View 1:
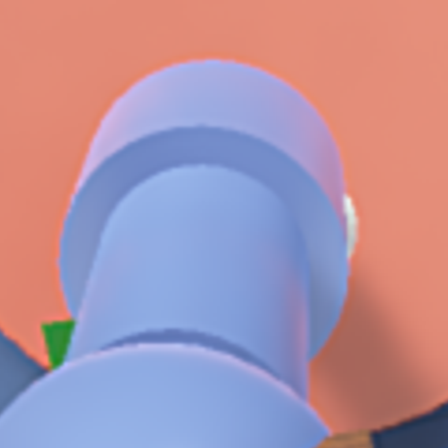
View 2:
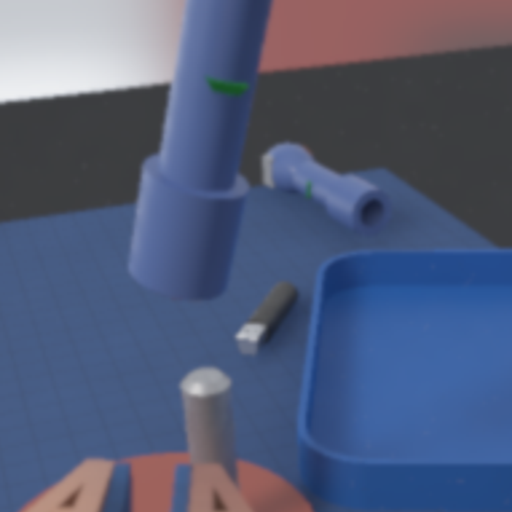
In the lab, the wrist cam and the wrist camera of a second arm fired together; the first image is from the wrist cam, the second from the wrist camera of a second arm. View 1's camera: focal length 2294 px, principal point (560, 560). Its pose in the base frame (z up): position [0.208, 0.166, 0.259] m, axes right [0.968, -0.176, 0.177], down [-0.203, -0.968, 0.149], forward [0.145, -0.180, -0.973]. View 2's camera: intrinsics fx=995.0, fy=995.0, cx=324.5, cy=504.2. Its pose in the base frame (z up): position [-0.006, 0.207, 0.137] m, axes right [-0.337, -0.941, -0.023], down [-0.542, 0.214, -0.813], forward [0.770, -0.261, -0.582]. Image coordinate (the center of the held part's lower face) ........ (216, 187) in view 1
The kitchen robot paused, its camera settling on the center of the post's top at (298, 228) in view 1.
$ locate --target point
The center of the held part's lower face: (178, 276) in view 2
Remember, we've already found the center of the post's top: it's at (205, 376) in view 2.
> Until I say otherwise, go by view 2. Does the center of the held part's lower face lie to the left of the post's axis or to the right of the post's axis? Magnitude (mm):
left, 3.9 mm
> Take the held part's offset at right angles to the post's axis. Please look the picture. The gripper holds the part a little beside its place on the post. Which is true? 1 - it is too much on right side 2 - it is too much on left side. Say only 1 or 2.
2
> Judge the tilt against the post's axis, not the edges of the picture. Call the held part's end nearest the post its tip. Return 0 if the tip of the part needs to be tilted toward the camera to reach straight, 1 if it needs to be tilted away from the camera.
0
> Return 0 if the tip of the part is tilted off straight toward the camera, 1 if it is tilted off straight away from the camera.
1
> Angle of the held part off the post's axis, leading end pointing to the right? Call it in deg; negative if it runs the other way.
-15.5
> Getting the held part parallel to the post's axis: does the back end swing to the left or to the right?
left
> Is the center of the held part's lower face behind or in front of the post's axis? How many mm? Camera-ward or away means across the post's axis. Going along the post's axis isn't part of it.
in front, 9.4 mm
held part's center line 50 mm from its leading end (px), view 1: (188, 371)
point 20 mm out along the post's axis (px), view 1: (311, 230)
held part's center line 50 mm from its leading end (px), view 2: (218, 57)
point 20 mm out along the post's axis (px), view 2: (197, 305)
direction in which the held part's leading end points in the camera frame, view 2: [-0.25, 0.77, 0.59]
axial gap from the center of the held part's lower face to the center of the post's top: 31.7 mm
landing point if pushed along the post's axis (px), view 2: (192, 395)
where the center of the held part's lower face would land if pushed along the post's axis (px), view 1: (207, 190)
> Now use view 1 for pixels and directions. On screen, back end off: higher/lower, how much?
Lower, 15.5°
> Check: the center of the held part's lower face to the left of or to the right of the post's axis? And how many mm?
left, 9.4 mm
